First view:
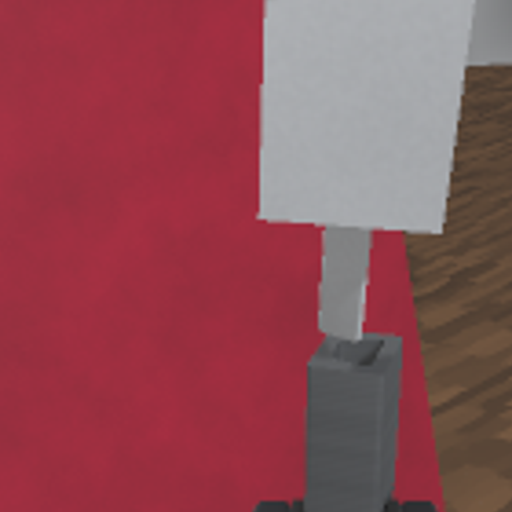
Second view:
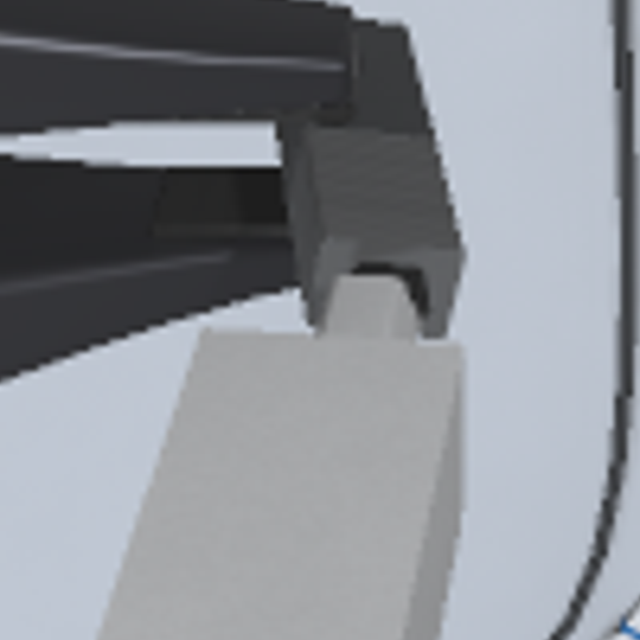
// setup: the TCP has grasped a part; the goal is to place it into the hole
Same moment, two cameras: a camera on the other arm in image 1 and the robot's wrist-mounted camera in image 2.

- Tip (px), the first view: (340, 319)
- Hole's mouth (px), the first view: (356, 350)
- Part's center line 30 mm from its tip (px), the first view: (364, 28)
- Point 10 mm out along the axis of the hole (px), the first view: (360, 257)
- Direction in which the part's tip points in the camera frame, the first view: [-0.08, 0.69, 0.72]
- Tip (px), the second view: (369, 298)
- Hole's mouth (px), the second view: (385, 289)
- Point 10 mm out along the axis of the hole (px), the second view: (399, 360)
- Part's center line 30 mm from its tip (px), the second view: (303, 550)
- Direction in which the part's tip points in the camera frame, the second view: [0.19, -0.75, 0.63]
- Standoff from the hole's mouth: 4 mm
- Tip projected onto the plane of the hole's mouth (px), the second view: (364, 270)
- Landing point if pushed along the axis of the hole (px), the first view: (338, 355)
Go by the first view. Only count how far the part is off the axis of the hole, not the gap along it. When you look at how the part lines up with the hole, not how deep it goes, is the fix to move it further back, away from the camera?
Yes
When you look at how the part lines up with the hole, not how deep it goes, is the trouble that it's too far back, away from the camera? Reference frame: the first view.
No
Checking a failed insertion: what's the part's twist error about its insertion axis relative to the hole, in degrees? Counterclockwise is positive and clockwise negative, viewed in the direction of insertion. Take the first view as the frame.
12°
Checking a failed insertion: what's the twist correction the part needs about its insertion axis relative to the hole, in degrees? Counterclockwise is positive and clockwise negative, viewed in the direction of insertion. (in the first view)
-12°
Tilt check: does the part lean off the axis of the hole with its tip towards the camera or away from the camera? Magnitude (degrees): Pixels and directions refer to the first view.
Away, 15 deg
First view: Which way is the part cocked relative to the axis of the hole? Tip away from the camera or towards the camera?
Away
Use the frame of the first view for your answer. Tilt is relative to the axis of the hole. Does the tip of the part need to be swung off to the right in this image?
Yes.
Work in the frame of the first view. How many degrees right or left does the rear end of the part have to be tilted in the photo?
3° left.
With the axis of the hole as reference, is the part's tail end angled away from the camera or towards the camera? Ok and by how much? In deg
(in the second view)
0 deg
